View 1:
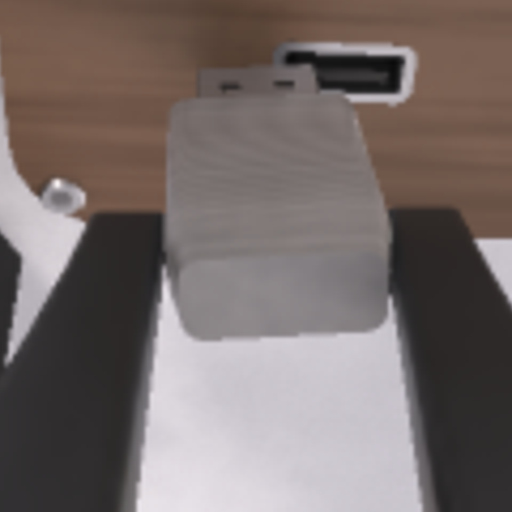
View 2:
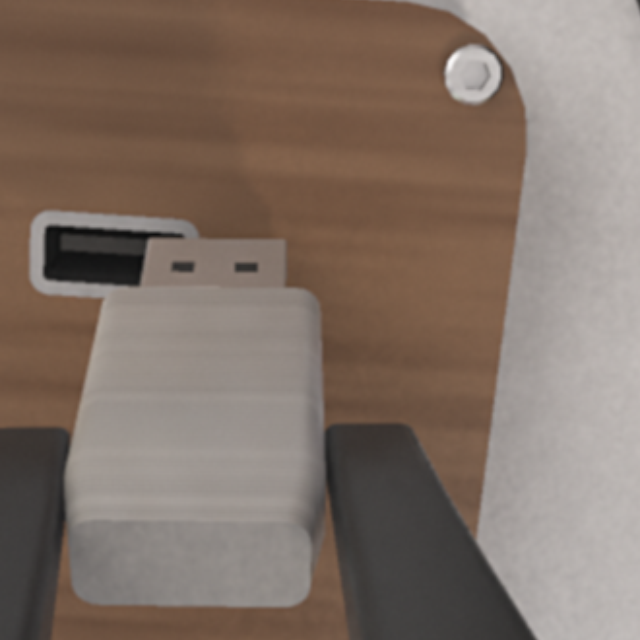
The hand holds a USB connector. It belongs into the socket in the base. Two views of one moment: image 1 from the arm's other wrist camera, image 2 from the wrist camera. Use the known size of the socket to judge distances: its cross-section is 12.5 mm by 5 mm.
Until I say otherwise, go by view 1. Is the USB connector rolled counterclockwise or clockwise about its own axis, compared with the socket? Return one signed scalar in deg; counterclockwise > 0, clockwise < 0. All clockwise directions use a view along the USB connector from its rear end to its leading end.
+4

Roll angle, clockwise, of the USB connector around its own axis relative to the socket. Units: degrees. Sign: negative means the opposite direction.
-4
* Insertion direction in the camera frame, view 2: [0.00, -0.31, 0.95]
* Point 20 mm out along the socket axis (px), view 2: (96, 301)
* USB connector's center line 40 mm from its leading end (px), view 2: (192, 534)
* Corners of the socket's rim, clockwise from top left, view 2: (44, 223), (186, 233), (182, 290), (42, 280)
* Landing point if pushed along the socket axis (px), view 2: (217, 257)

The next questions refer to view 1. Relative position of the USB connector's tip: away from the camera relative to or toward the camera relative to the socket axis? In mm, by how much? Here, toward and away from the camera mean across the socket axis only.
Toward, 1 mm
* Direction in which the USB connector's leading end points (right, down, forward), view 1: [-0.08, -0.48, 0.88]
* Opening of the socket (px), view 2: (114, 257)
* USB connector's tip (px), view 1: (255, 87)
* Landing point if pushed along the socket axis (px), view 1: (254, 74)
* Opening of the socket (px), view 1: (343, 73)
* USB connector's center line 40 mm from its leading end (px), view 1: (281, 275)

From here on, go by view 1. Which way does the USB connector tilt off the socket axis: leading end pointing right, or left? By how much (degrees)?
Left, 3°

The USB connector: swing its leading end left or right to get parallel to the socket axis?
Right
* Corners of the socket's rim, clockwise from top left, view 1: (285, 50), (406, 55), (399, 94), (281, 90)
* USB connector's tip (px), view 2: (217, 261)

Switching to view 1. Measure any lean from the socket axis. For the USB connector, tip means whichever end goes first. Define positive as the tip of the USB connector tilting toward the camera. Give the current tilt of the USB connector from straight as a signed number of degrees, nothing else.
-16

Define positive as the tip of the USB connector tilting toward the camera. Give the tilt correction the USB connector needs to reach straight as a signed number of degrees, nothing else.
16
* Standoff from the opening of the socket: 2 mm

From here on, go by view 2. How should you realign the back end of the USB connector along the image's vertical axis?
Tilt it up

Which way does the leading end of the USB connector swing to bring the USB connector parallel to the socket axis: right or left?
Left

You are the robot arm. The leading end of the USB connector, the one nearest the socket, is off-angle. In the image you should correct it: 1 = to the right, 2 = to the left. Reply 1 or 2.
2
